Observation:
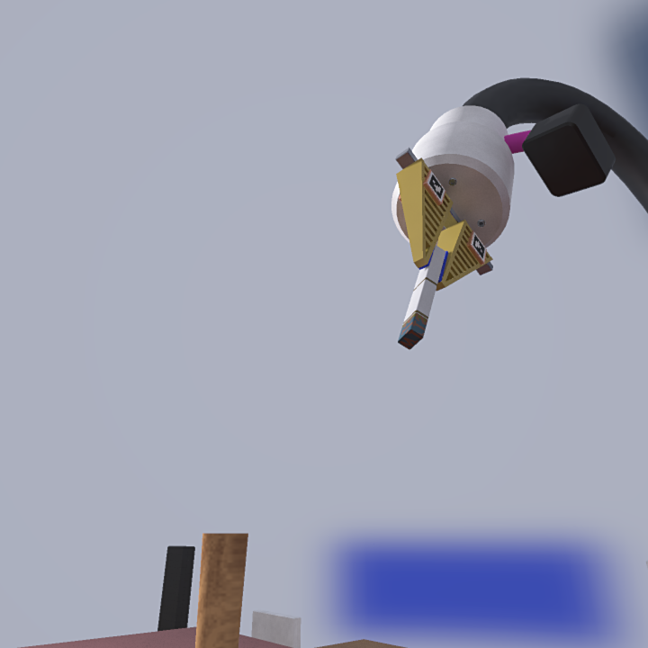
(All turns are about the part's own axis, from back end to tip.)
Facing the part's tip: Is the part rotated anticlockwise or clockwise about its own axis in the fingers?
anticlockwise

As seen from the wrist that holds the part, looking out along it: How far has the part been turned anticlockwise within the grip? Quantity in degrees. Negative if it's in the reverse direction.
-21.3
